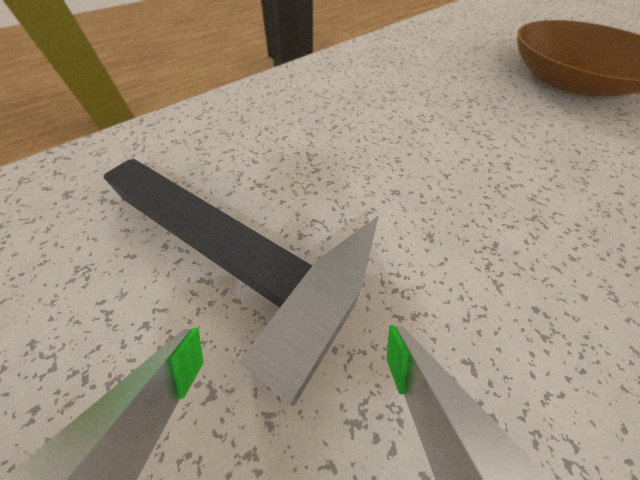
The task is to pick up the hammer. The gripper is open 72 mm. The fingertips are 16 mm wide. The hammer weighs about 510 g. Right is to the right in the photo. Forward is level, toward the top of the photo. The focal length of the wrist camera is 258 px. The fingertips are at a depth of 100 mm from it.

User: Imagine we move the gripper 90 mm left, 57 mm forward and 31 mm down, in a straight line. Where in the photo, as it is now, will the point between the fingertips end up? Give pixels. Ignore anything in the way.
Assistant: (155, 255)

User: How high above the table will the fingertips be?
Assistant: 8 mm

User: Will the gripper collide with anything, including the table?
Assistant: Yes.

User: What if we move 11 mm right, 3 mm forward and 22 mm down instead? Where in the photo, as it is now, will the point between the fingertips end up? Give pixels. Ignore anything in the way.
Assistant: (321, 346)
